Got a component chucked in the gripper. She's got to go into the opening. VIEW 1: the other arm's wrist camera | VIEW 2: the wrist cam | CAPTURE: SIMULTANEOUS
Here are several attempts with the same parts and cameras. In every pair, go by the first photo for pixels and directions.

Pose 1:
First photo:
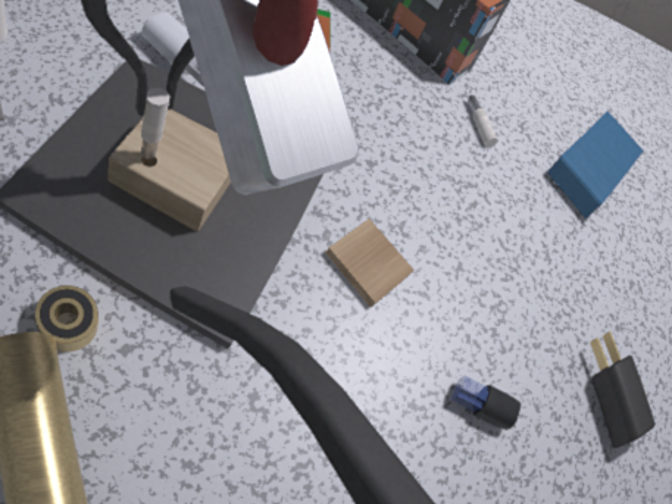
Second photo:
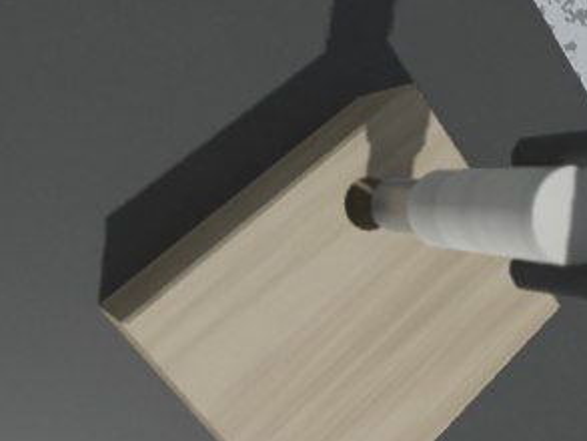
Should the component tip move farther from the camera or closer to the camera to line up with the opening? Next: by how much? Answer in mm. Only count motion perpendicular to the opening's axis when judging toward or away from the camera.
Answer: 2.2 mm closer

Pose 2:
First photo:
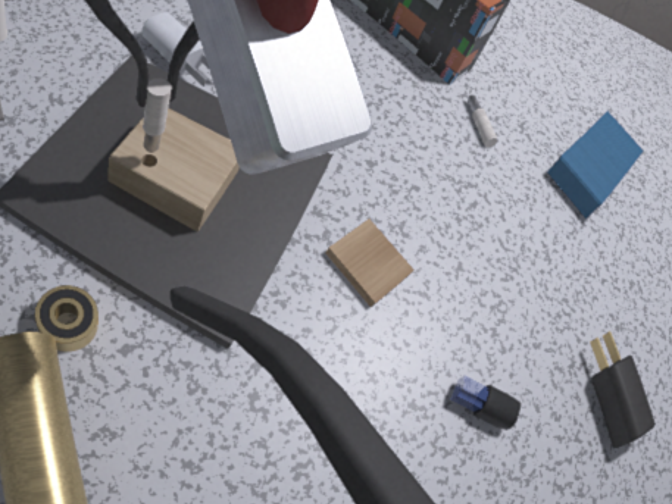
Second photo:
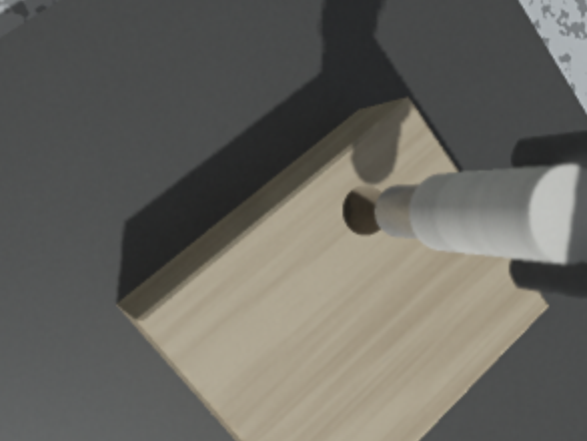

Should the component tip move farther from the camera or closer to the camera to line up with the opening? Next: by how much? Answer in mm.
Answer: 0.0 mm

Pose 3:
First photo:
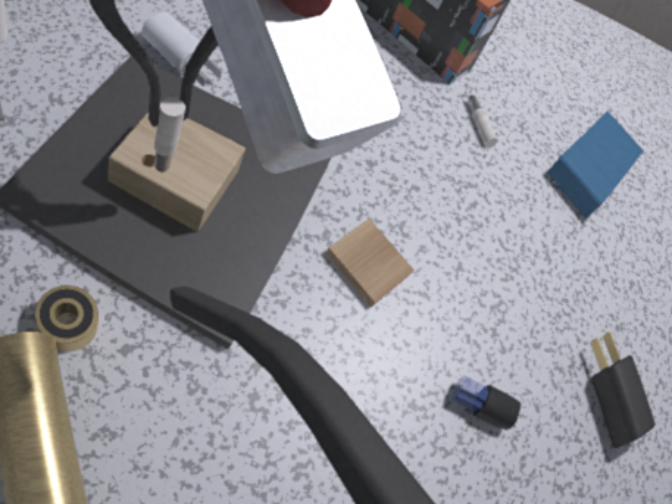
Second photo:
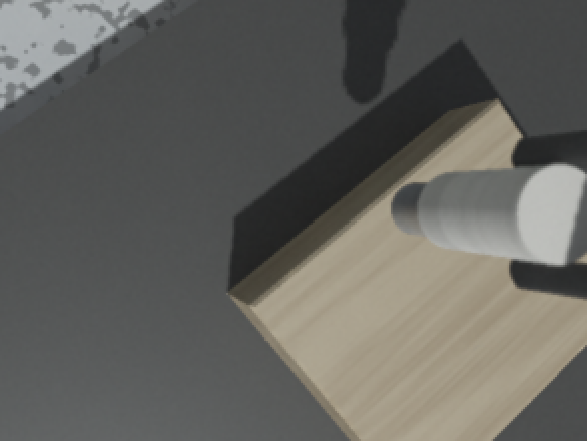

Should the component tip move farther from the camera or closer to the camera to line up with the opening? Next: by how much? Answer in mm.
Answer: 10.9 mm farther

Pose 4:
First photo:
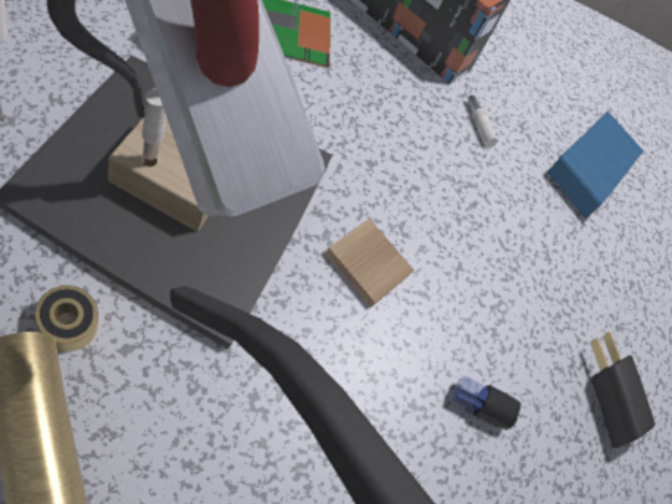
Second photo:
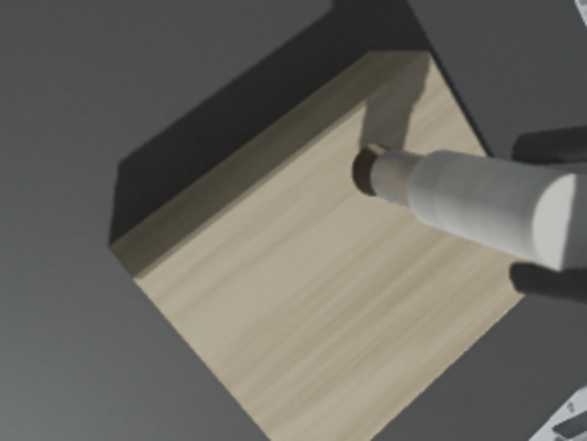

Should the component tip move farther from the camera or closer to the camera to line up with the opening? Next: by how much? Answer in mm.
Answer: 0.0 mm

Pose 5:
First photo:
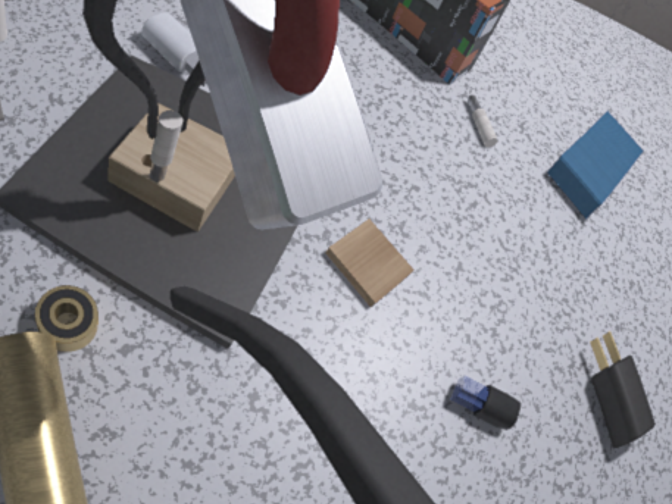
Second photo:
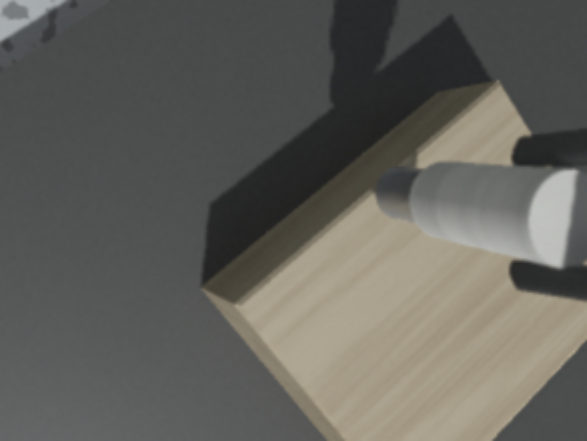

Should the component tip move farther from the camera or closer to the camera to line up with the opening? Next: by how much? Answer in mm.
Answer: 10.1 mm farther
